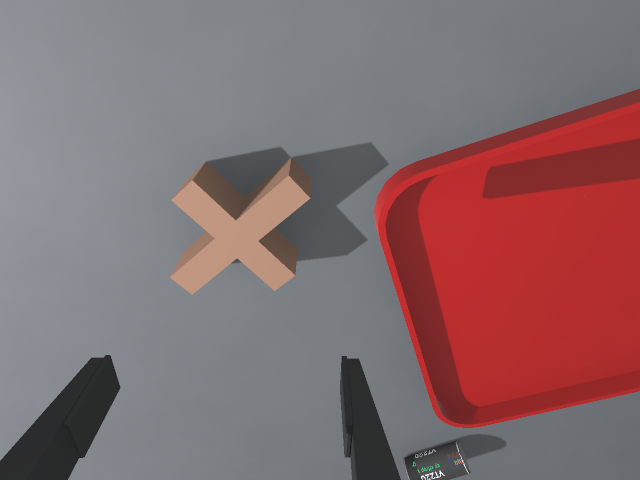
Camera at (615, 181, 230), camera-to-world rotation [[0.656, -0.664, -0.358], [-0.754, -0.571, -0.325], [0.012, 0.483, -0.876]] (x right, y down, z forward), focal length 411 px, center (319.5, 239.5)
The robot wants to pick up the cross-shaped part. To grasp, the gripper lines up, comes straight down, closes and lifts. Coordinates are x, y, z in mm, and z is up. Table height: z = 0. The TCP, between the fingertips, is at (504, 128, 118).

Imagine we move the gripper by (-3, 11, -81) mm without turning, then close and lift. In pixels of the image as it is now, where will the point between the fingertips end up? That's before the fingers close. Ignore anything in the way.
(235, 251)

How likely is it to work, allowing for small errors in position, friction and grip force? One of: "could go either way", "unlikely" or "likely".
unlikely

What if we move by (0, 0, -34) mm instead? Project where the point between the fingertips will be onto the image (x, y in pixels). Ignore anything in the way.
(242, 313)

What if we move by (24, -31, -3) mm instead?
(332, 369)

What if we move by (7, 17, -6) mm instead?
(205, 328)

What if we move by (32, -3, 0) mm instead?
(289, 325)

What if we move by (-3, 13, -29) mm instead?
(212, 310)

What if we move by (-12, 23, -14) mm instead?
(171, 334)

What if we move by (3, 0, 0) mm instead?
(233, 367)

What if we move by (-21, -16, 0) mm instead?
(232, 418)
